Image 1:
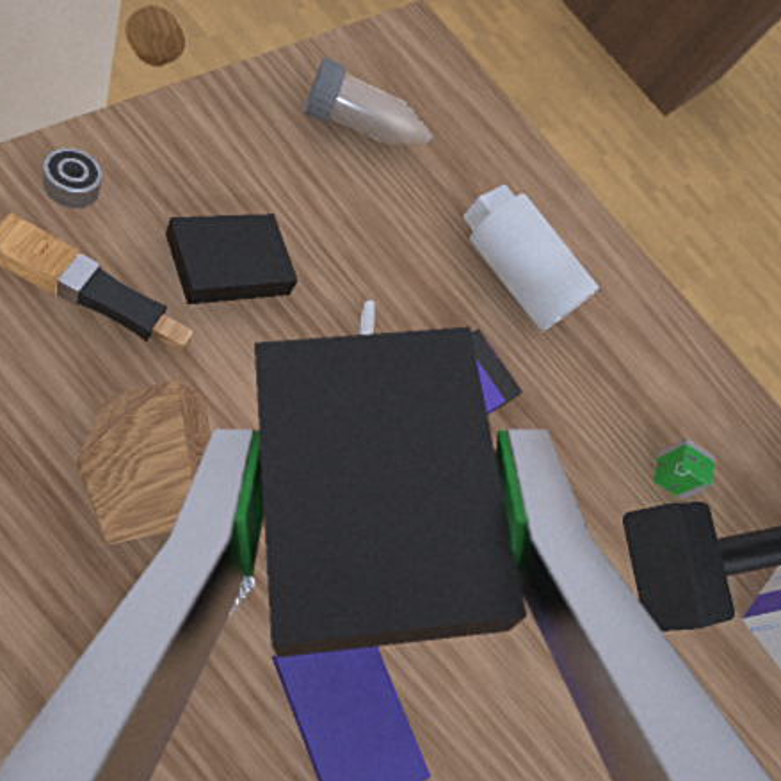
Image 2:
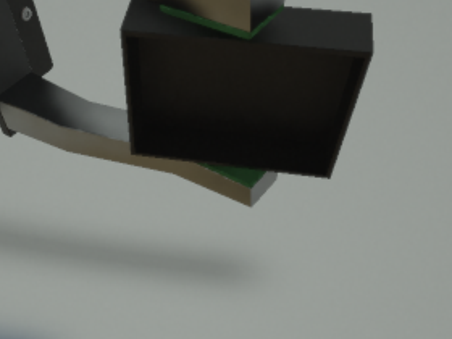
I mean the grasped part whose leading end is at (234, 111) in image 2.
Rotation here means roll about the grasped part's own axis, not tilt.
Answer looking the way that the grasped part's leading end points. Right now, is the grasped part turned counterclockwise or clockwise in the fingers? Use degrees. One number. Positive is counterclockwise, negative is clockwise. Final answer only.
6.8
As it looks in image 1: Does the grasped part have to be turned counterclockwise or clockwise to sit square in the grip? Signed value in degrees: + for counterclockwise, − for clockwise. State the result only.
-6.8
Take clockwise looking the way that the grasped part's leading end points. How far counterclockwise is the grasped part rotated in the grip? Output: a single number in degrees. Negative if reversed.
6.8
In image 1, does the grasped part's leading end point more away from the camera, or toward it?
away
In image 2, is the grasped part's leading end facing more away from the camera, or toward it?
toward
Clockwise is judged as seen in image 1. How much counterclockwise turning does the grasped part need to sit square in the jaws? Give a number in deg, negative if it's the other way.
-6.8
